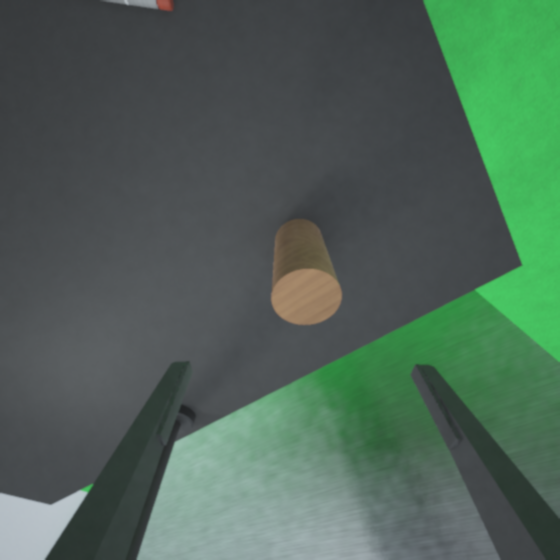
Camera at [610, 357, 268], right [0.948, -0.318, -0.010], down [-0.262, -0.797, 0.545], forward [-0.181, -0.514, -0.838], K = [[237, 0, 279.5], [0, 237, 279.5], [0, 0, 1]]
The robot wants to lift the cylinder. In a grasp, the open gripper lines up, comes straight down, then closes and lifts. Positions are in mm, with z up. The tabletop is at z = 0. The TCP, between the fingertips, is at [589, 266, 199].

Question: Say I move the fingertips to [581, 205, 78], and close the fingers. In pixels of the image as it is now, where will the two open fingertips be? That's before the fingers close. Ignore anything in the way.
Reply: [252, 303] and [351, 305]

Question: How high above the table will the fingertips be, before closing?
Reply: 78 mm

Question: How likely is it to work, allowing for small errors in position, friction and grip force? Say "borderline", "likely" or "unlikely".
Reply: unlikely
